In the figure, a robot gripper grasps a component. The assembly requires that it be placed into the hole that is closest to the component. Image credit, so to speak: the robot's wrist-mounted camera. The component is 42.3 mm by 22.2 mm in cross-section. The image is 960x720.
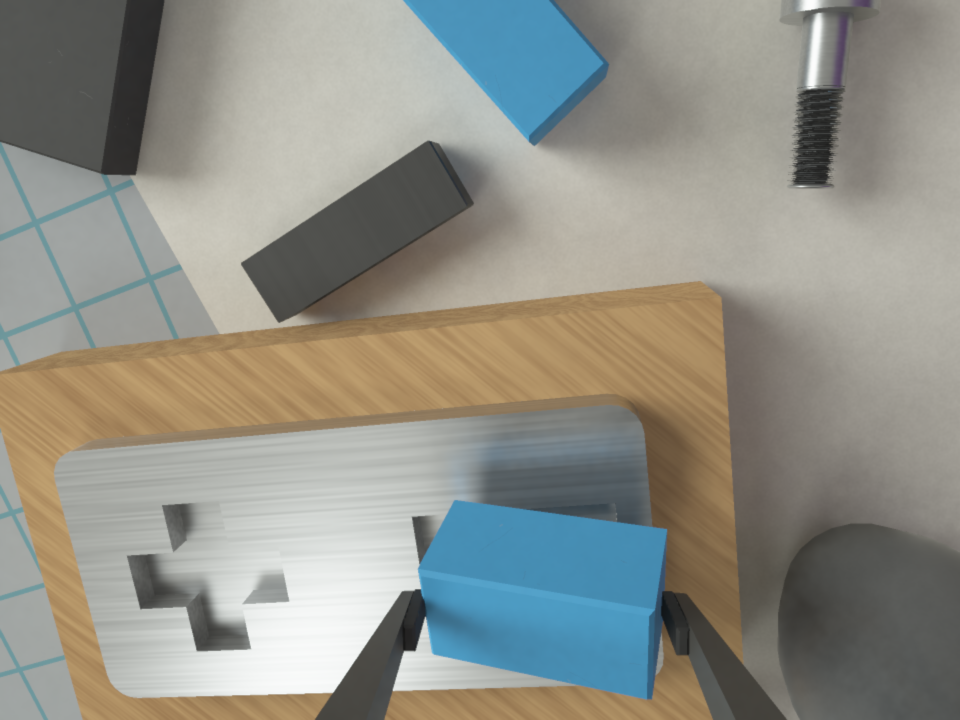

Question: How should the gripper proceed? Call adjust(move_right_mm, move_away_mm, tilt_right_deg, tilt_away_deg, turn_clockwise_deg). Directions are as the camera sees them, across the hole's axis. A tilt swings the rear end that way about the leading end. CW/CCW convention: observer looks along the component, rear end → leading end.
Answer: adjust(-8.4, 8.7, 9, -17, -6)
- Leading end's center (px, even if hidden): (559, 553)
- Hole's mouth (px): (517, 561)
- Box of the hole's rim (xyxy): [411, 503, 625, 615]
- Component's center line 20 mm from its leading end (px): (534, 629)
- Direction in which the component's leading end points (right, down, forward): [0.31, -0.47, 0.83]
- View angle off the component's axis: 45 degrees
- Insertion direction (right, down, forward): [0.13, -0.23, 0.96]

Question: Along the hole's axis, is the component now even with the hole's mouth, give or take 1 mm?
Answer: No
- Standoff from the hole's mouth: 10.4 mm
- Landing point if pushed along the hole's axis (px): (560, 530)
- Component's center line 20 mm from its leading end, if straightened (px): (556, 607)
